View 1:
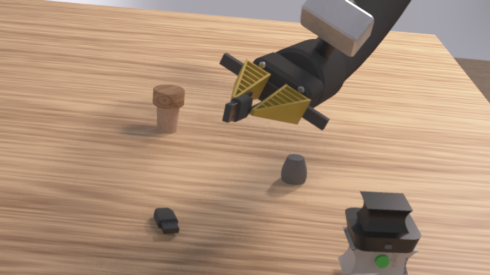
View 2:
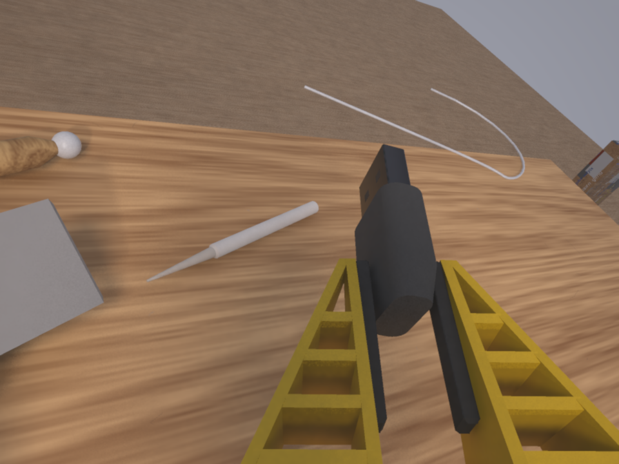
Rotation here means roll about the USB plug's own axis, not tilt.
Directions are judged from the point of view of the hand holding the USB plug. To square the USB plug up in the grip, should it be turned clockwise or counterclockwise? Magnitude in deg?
counterclockwise, 16°

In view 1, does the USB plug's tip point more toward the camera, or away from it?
toward

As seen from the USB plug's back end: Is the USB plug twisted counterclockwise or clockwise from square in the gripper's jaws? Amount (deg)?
clockwise, 16°
